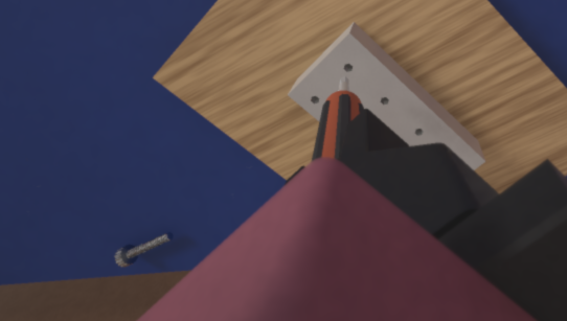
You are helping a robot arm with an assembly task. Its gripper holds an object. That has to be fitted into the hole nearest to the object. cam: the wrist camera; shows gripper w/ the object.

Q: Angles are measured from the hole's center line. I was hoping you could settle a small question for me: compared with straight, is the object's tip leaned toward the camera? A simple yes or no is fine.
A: No

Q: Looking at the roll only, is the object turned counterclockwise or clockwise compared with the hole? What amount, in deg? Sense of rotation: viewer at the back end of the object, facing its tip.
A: Unclear from this view: somewhere between 9.0 degrees clockwise and 22.0 degrees counterclockwise. I'd look again from closer, or from another side.

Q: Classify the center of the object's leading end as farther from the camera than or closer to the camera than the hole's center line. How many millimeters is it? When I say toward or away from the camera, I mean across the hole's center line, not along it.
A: 1 mm closer
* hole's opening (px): [348, 67]
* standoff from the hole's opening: 19 mm
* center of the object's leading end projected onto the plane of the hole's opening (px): [348, 66]
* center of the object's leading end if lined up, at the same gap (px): [343, 82]
